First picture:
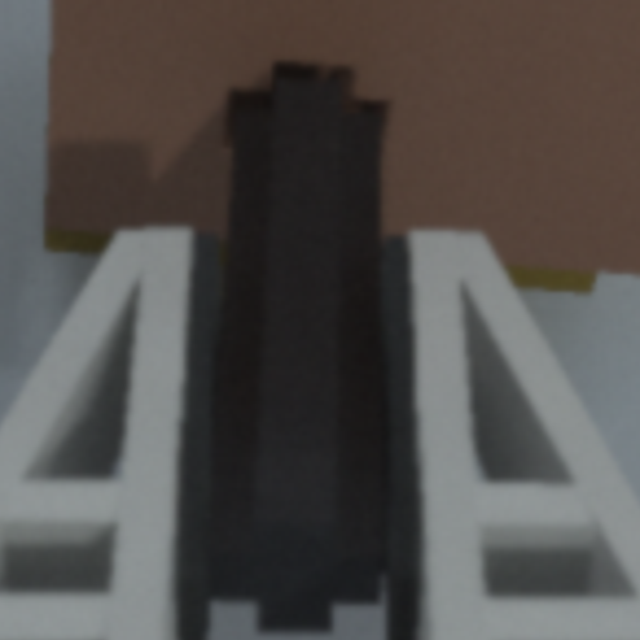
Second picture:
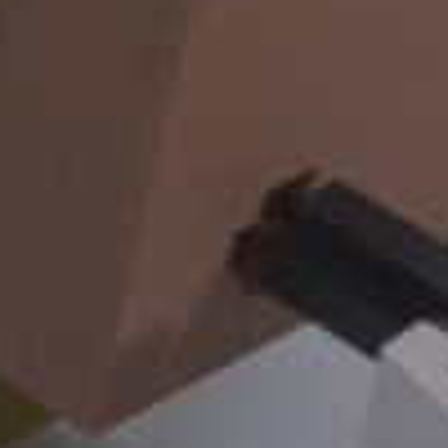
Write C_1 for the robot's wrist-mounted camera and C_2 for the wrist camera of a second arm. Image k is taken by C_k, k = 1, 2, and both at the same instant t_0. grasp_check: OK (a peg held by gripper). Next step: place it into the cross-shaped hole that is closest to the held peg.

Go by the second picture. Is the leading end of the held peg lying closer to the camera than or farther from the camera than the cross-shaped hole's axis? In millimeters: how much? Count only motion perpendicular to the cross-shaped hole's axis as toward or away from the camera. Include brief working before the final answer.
The second picture: tip at (308, 240), cross-shaped hole at (276, 238)
The first picture: tip at (308, 137), cross-shaped hole at (305, 127)
Let g be the gap along the axis, d the offset away from the second picture's camera, and s the offset downward in the second picture
s ≈ -1.0 mm
In the second picture it looks 1.7 mm out along the axis: 0.89 g + 0.45 d = 1.7
In the first picture it looks 0.2 mm across the axis (right is positive): 0.7 d - 0.71 s = 0.2
Solving: g = 2.3 mm, d = -0.7 mm
Final answer: closer, 0.7 mm
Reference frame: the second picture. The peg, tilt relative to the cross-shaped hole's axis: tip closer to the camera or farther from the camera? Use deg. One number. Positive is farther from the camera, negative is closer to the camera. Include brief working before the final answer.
If it were straight, the peg would be seen about 64° from end-on
It's seen about 62° from end-on
Its back end leans 64 - 62 = 2° closer to the camera, so its tip points farther from the camera
Final answer: +2
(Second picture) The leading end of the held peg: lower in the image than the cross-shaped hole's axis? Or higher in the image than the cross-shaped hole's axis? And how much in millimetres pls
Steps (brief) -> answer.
Tip at (308, 240), cross-shaped hole at (276, 238)
Gap along the axis ≈ 2.3 mm
Pushed straight in, it lands at (281, 223)
Its miss has a component of 15.6 px up in the image
Scale that way ≈ 15.49 px/mm
Offset = 15.6 / 15.49 = 1.0 mm
Final answer: higher, 1.0 mm
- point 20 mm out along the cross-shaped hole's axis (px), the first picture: (303, 372)
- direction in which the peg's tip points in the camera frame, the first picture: [0.01, -0.70, 0.71]
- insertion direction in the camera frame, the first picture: [-0.01, -0.72, 0.69]
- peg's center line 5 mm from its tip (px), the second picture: (366, 275)
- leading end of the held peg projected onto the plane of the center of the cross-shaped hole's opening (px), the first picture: (308, 111)
